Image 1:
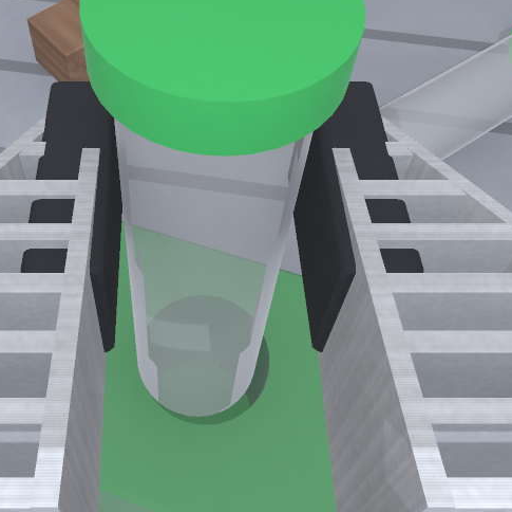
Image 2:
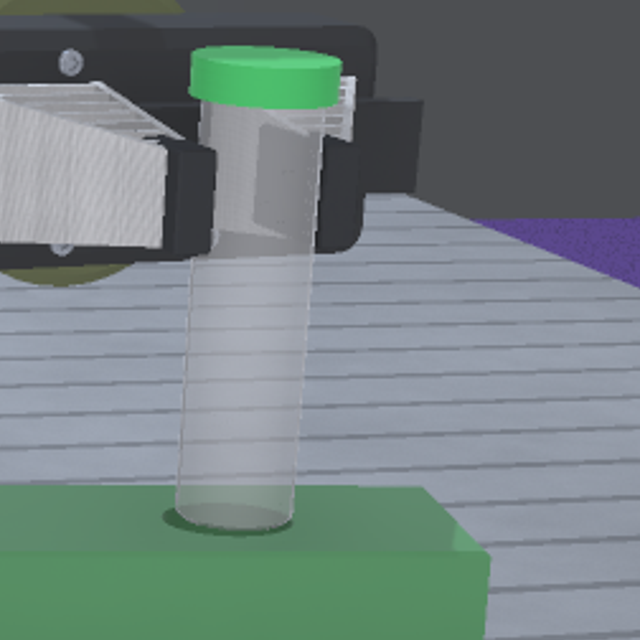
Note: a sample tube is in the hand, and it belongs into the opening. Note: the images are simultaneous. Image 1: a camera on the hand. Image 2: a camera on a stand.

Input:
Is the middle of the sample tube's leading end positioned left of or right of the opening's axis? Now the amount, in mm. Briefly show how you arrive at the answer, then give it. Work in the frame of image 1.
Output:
Bottom at (196,357), opening at (204,356)
Gap along the axis ≈ 0.5 mm
Pushed straight in, it lands at (195,358)
Its miss has a component of 7.8 px left
Scale that way ≈ 4.99 px/mm
Offset = 7.8 / 4.99 = 1.6 mm
Answer: Left, 1.6 mm
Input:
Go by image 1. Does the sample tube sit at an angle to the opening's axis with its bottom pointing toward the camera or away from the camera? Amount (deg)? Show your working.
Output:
Bottom at (196,357)
50 mm back along its center line: (205,218)
If it were straight, that would be at (205,229)
The difference has a component of 11.1 px away from the camera
At about 6.08 px/mm, that's 11.1 / 6.08 = 1.8 mm
Its top leans asin(1.8 / 50) = 2° that way, so its bottom points toward the camera
Answer: Toward, 2°
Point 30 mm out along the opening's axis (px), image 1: (210,290)
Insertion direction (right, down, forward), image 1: [0.00, 0.63, 0.78]
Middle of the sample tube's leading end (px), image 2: (233,515)
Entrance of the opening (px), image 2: (227,519)
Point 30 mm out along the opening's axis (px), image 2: (235,369)
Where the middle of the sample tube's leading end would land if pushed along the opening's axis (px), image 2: (233,518)
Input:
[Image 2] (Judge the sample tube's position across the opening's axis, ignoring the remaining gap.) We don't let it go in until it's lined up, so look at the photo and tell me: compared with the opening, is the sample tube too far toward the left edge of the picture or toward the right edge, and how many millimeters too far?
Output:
Toward the right edge, 1.2 mm
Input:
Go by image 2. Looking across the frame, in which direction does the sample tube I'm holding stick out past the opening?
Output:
To the right.
